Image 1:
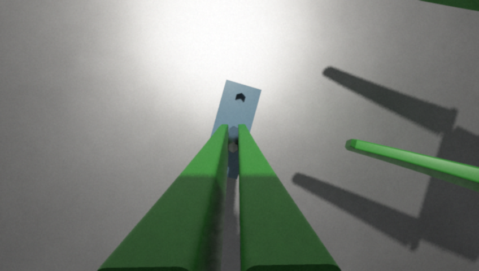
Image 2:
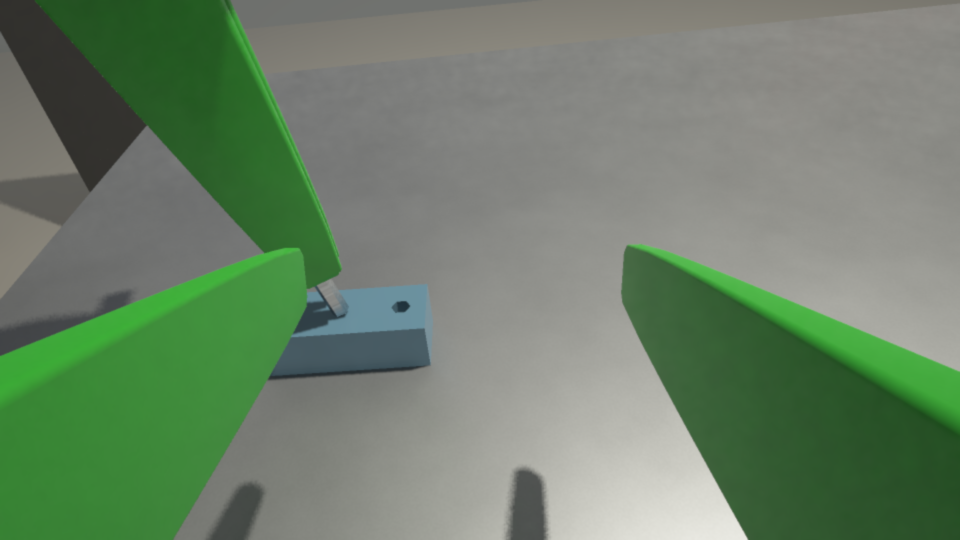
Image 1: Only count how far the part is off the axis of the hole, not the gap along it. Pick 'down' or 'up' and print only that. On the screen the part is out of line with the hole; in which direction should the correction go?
up

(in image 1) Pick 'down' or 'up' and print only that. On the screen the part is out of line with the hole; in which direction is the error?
down

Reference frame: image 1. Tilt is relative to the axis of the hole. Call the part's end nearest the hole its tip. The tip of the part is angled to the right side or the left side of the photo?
It is angled to the right side.

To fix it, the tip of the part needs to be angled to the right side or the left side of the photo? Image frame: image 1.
It needs to be angled to the left side.

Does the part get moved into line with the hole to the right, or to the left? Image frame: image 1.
right

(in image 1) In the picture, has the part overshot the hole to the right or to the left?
It has overshot to the left.

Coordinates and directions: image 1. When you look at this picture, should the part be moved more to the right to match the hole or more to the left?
right

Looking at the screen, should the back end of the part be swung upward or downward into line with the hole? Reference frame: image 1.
upward

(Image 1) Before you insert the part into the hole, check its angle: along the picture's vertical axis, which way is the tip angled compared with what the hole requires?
Up

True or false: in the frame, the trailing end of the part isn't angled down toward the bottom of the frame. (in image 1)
False

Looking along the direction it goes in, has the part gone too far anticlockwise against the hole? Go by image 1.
Yes

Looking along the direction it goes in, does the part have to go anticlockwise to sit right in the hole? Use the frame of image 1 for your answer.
No

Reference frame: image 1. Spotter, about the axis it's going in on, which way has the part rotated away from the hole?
Counterclockwise
